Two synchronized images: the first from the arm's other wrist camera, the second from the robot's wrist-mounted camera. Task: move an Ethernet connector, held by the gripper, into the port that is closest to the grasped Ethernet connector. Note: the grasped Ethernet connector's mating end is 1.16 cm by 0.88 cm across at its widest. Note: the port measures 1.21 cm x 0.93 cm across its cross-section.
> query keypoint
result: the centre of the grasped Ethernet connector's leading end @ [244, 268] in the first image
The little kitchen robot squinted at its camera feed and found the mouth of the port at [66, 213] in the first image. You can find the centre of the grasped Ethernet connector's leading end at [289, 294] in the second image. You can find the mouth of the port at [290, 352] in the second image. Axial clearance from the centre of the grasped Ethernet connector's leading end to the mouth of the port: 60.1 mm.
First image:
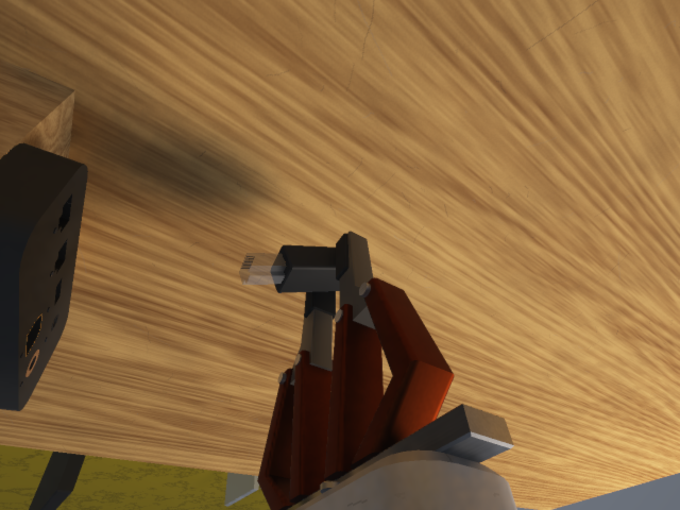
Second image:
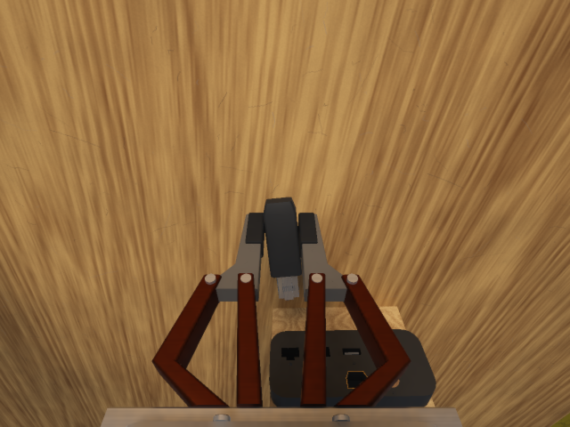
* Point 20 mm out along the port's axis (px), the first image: [133, 233]
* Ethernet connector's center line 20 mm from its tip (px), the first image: [290, 269]
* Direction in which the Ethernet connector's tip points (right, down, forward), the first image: [-0.83, -0.02, -0.55]
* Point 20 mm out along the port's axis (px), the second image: [289, 334]
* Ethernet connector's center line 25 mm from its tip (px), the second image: [284, 255]
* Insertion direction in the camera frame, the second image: [0.03, 0.82, 0.57]
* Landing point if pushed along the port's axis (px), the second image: [290, 354]
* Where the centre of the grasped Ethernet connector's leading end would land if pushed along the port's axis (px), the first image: [64, 215]
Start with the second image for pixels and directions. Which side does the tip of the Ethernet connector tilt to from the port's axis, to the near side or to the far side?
Near side
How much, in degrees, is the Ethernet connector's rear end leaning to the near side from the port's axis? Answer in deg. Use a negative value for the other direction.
-18
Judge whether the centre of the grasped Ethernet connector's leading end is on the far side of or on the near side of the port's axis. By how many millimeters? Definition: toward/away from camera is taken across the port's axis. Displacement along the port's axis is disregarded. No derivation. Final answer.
1.3 mm to the near side
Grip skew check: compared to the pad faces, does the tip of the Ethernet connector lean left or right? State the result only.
Right
